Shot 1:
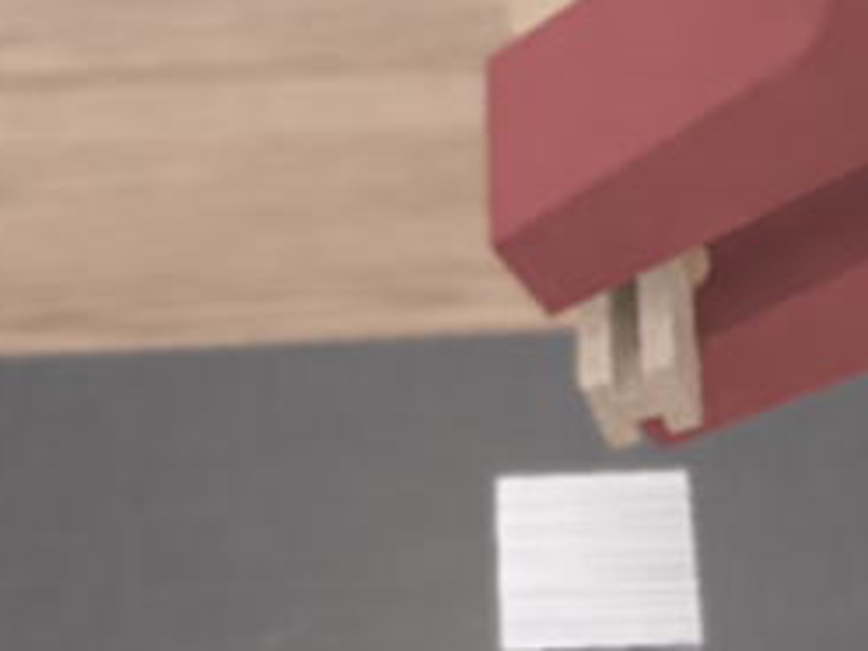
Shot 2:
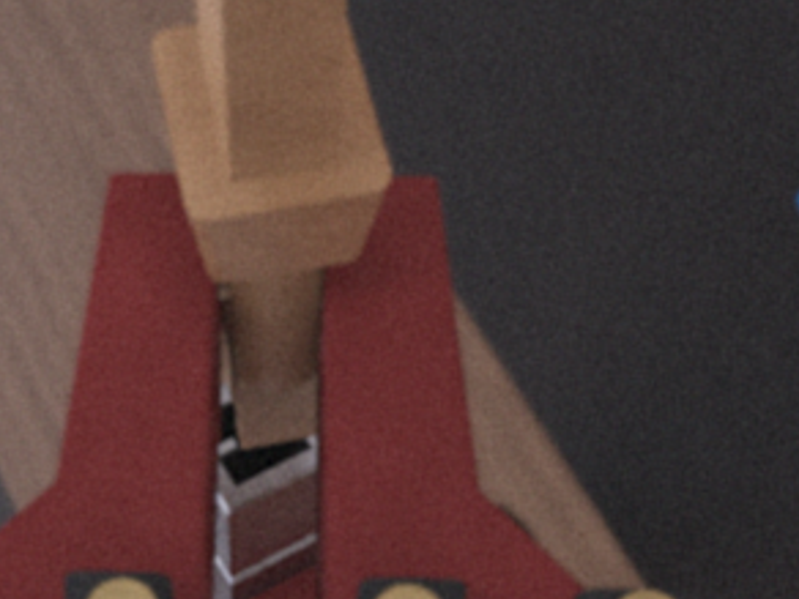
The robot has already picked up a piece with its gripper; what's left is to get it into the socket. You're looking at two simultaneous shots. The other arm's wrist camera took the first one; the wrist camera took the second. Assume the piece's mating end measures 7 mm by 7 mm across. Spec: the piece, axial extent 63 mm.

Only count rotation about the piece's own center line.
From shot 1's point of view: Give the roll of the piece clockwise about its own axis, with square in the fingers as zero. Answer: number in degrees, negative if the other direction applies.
12

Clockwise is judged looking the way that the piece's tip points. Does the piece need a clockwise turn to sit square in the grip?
Yes
